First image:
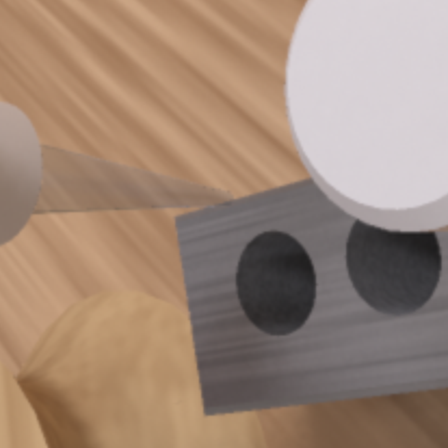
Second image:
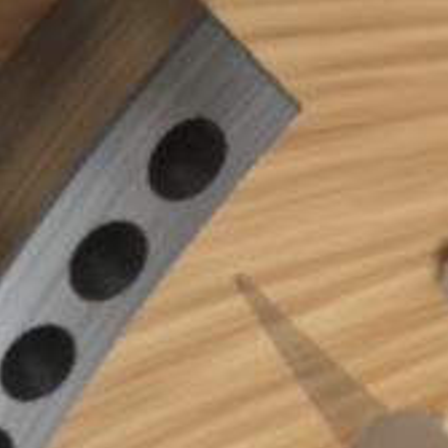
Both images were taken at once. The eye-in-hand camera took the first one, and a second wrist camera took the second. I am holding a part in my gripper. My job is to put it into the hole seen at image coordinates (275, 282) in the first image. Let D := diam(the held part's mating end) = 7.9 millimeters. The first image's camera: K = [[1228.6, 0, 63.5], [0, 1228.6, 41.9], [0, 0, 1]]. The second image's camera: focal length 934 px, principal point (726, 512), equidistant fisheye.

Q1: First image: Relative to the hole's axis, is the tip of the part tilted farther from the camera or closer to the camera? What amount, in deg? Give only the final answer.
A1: 4° farther

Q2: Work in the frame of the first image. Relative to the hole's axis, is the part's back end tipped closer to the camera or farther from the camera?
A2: Closer
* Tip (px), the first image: (228, 198)

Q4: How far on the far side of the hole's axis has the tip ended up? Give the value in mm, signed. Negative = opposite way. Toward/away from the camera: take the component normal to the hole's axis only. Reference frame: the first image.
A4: -5.9

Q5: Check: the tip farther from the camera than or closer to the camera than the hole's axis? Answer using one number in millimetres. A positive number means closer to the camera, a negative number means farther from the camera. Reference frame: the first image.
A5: +5.9
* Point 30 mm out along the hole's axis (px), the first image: (98, 290)
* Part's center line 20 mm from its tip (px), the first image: (110, 186)

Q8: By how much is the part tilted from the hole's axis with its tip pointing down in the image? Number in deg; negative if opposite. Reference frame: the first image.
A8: +3

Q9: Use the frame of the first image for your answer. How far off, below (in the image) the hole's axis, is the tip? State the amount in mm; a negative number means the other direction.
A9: -10.2

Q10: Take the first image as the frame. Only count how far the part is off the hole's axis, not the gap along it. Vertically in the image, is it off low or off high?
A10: High
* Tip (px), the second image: (237, 277)
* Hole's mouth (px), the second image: (187, 160)
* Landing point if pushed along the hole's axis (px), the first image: (308, 200)
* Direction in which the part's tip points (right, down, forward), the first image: [0.71, 0.15, 0.68]
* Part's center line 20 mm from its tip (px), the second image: (311, 366)
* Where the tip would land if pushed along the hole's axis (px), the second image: (190, 228)
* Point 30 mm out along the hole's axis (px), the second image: (297, 262)
